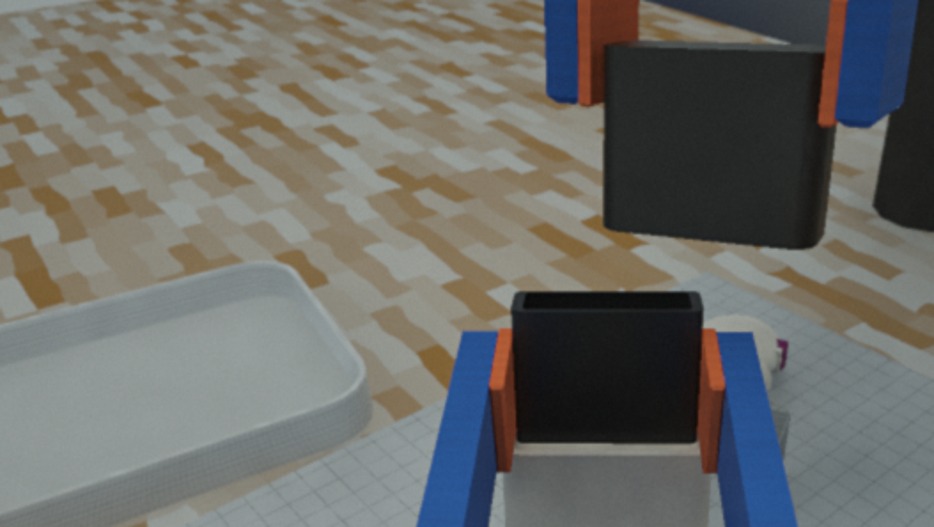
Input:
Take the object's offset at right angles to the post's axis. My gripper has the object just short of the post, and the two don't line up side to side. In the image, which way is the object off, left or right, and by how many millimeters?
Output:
Right, 17.4 mm
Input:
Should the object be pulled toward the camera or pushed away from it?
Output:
pulled
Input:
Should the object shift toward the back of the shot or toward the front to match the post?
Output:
Toward the front
